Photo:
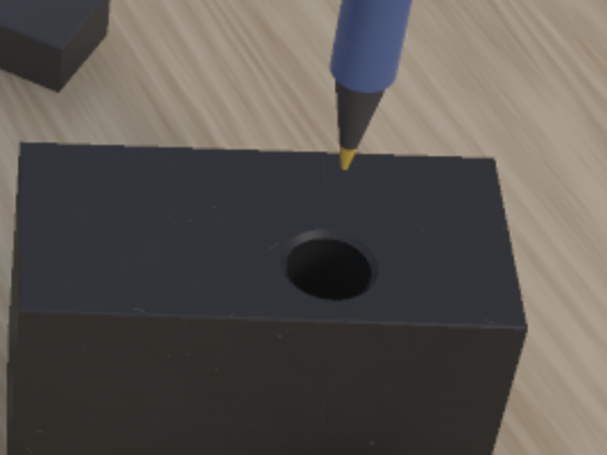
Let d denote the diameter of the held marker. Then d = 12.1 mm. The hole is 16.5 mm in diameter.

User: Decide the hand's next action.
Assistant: It's lined up and straight, so slide it straight in.

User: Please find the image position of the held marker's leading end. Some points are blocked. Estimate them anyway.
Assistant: (344, 167)

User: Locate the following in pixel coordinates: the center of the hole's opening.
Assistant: (329, 264)

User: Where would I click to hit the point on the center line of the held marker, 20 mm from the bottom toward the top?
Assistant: (359, 87)

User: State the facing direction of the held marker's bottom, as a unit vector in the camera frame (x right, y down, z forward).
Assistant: [-0.02, 0.71, 0.70]

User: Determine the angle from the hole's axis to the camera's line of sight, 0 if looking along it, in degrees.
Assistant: 44

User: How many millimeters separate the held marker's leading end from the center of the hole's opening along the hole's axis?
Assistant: 26.0 mm

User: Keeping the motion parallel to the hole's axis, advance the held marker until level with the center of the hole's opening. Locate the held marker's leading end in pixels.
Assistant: (325, 263)
